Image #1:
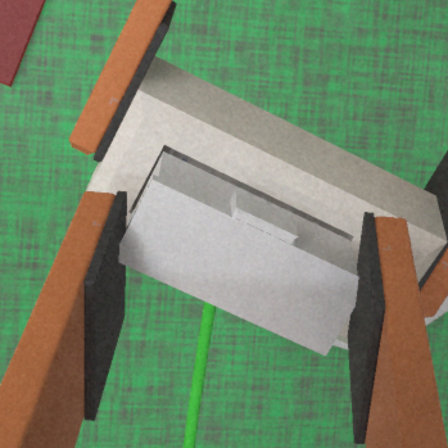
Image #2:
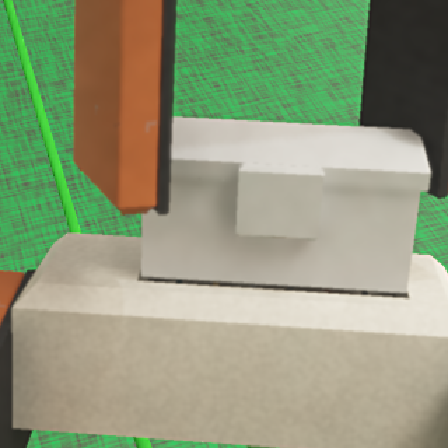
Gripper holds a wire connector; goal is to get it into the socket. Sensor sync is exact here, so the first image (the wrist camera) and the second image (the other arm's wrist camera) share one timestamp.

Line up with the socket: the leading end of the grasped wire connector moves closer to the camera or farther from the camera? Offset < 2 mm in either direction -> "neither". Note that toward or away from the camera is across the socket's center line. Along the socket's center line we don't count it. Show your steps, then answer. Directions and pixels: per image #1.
Image #1: leading end at (239, 229), socket at (241, 224)
Image #2: leading end at (273, 261), socket at (272, 271)
Let g be the gap along the axis, d the offset away from image #1's camera, and s the offset to the right in image #1
s ≈ -0.2 mm
In image #1 it looks 0.7 mm out along the axis: 0.49 g + 0.87 d = 0.7
In image #2 it looks 1.1 mm out along the axis: 0.94 g + 0.31 d - 0.12 s = 1.1
Solving: g = 1.1 mm, d = 0.2 mm
So: neither
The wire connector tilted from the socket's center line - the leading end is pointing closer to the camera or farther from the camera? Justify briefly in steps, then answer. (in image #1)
If it were straight, the wire connector would be seen about 30° from end-on
It's seen about 21° from end-on
Its tail end leans 30 - 21 = 9° closer to the camera, so its leading end points farther from the camera
So: Farther
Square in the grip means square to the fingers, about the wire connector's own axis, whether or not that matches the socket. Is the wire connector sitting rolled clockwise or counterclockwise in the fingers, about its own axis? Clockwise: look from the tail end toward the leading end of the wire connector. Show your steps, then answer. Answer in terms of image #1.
Across its leading end, its midline runs from (146, 185) to (330, 272)
Square in the fingers, that would run from (136, 223) to (342, 236)
So it's rolled about 23° clockwise
So: Clockwise
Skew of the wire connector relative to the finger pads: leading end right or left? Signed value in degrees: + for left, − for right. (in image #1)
4
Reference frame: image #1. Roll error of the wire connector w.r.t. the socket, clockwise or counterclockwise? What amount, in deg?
0°
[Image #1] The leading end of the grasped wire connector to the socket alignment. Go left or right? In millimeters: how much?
Right, 0.2 mm
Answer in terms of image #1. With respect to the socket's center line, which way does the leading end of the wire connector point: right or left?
Left
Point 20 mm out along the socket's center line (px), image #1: (231, 305)
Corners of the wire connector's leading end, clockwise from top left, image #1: (163, 150), (349, 239), (311, 304), (128, 219)
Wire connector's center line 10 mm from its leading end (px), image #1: (241, 257)
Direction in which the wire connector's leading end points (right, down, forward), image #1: [-0.04, -0.29, 0.96]
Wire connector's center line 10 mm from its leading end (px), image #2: (279, 180)
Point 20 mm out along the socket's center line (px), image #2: (284, 93)
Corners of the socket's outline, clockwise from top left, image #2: (149, 247), (399, 262), (410, 298), (136, 281)
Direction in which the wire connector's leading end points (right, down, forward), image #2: [-0.03, 0.90, 0.44]
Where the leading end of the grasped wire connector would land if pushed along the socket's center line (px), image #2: (273, 270)
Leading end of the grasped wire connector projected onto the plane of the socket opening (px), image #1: (240, 225)
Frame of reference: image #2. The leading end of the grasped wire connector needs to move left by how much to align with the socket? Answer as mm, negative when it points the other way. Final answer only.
0.0
